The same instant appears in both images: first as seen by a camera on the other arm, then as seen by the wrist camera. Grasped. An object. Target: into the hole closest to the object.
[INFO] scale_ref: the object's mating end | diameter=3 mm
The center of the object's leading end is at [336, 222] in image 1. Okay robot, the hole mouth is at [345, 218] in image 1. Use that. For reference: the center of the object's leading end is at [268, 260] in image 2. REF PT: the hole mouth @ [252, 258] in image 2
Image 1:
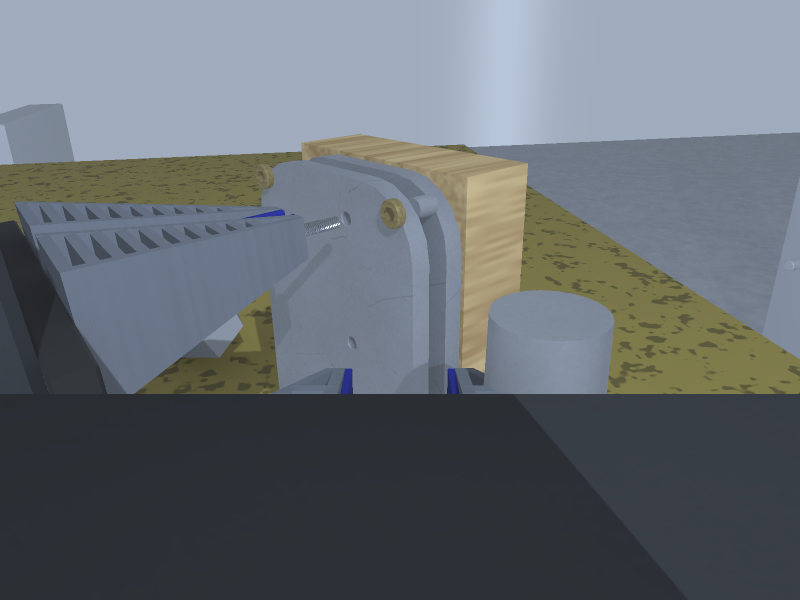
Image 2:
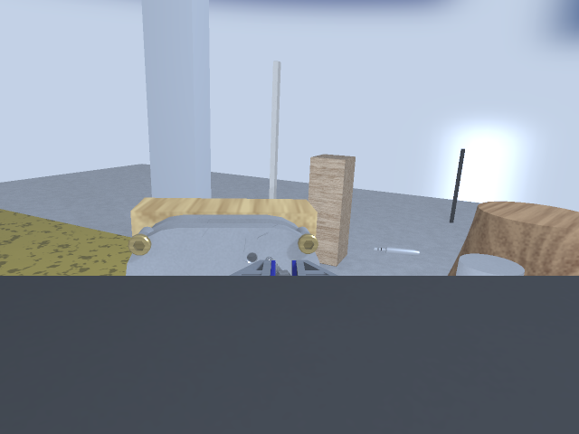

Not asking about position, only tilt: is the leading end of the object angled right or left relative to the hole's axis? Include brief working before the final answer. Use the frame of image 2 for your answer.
Leading end at [268, 260]
10 mm back along its center line: [276, 270]
If it were straight, that would be at [271, 272]
The difference has a component of 5.4 px right
At about 3.33 px/mm, that's 5.4 / 3.33 = 1.6 mm
Its back end leans asin(1.6 / 10) = 9° that way, so its leading end points left
=> left
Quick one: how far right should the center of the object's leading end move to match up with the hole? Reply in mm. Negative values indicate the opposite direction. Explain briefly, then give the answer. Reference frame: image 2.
Leading end at [268, 260], hole at [252, 258]
Gap along the axis ≈ 6.6 mm
Pushed straight in, it lands at [266, 253]
Its miss has a component of 15.5 px right
Scale that way ≈ 2.94 px/mm
Offset = 15.5 / 2.94 = 5.3 mm
=> -5.3
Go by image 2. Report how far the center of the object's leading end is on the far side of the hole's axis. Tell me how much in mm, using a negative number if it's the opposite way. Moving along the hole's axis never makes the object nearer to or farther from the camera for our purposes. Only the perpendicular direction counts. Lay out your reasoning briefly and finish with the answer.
Image 2: leading end at [268, 260], hole at [252, 258]
Image 1: leading end at [336, 222], hole at [345, 218]
Let g be the gap along the axis, d the offset away from image 2's camera, and s the offset to the right in image 2
s ≈ 5.3 mm
In image 2 it looks 1.6 mm out along the axis: 0.37 g + 0.93 d - 0.05 s = 1.6
In image 1 it looks 2.3 mm out along the axis: 0.82 g + 0.08 d - 0.57 s = 2.3
Solving: g = 6.5 mm, d = -0.6 mm
=> -0.6
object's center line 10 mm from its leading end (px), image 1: [305, 229]
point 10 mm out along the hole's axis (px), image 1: [313, 227]
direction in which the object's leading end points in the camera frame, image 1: [0.63, -0.26, 0.73]
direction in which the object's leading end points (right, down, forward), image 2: [-0.28, -0.21, 0.94]
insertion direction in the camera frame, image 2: [-0.13, -0.27, 0.95]
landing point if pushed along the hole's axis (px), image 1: [358, 216]
